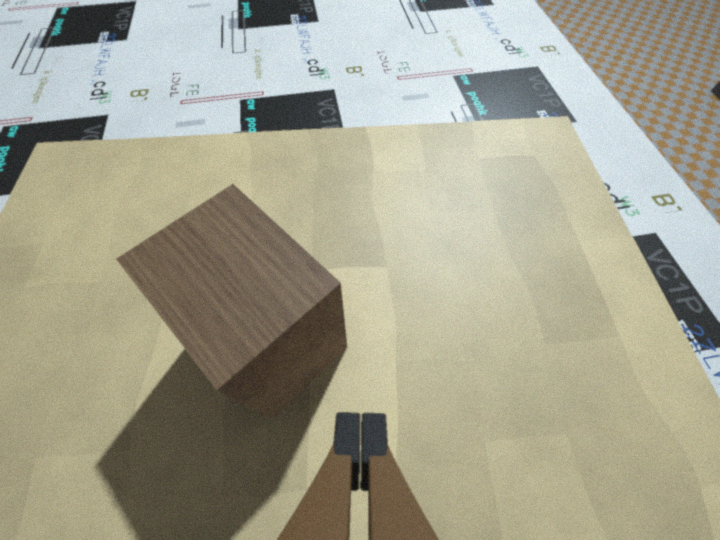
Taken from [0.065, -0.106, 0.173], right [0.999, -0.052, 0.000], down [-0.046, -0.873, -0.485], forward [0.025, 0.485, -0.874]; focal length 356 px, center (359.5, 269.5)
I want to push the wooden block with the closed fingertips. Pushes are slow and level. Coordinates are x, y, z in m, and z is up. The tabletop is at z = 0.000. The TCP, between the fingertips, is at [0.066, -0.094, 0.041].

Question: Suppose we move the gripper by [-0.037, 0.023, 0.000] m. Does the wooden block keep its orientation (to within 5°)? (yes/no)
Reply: no

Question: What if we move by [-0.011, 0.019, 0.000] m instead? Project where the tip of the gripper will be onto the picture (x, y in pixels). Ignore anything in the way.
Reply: [328, 371]

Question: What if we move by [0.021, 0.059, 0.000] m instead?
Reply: [401, 271]

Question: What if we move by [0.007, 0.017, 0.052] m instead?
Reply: [388, 322]
